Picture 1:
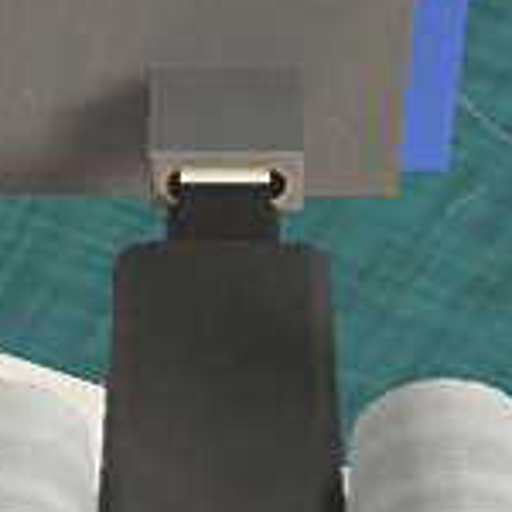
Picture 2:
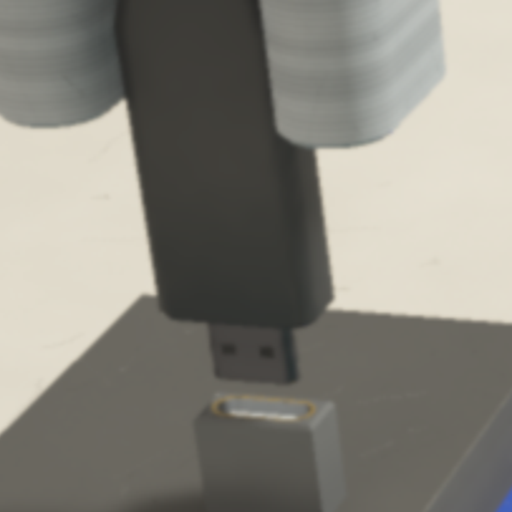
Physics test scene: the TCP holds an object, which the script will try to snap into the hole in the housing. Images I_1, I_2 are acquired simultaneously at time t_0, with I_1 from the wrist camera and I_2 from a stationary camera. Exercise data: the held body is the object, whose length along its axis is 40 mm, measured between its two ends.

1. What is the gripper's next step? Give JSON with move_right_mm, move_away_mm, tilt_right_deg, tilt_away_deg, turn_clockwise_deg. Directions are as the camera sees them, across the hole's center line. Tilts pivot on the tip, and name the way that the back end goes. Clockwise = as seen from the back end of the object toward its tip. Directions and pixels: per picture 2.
{"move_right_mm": 0.1, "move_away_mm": -0.2, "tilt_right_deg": 0, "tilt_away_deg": 0, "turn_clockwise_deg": 0}
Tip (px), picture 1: (222, 211)
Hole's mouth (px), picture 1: (226, 184)
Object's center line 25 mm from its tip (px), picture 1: (221, 480)
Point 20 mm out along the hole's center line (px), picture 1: (226, 385)
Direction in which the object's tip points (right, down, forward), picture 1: [0.00, -0.72, 0.70]
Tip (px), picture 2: (257, 377)
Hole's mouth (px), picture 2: (263, 408)
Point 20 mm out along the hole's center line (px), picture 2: (235, 208)
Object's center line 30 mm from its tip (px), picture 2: (213, 68)
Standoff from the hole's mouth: 3 mm
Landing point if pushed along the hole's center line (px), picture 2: (261, 407)
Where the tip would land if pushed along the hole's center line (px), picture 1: (222, 183)
